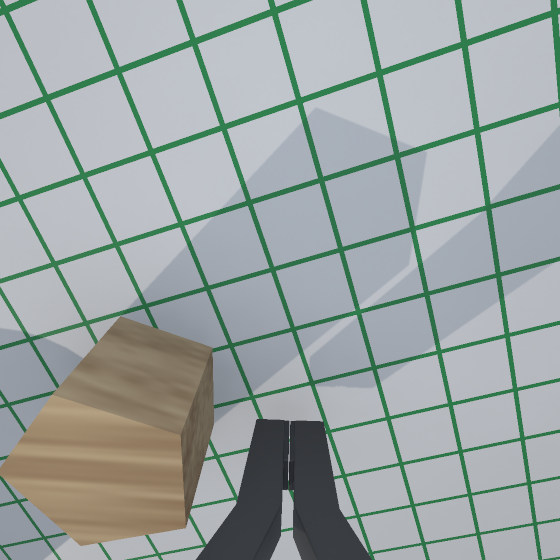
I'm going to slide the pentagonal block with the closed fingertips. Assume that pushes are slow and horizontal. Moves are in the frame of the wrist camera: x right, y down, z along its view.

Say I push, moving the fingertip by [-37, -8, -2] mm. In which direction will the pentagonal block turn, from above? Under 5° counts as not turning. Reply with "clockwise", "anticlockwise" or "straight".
straight

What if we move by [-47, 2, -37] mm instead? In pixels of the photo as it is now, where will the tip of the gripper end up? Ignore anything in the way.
[67, 510]

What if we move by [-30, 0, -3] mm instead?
[187, 437]

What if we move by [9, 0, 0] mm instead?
[321, 434]
